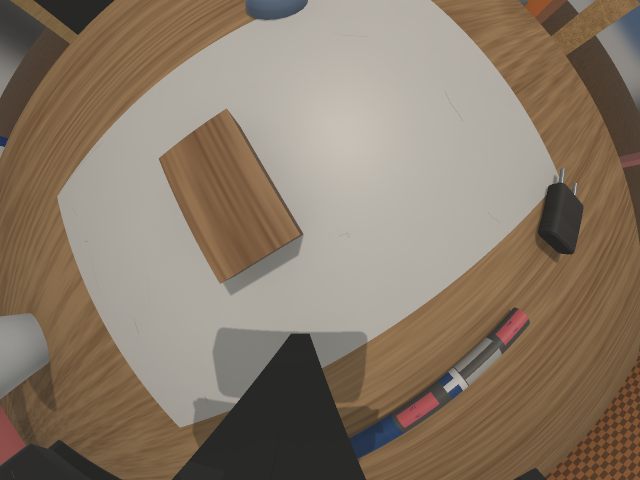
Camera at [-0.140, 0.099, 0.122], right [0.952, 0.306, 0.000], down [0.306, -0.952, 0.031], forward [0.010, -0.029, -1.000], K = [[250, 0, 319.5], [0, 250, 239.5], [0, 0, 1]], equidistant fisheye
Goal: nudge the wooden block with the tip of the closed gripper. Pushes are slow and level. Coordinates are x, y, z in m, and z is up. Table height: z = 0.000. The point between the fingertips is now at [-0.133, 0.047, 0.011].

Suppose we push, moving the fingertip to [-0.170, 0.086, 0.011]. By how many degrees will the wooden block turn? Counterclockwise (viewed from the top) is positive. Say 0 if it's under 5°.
0

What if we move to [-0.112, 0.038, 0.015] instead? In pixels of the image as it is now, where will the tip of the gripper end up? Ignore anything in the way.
[336, 371]

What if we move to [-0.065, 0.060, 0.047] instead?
[467, 382]
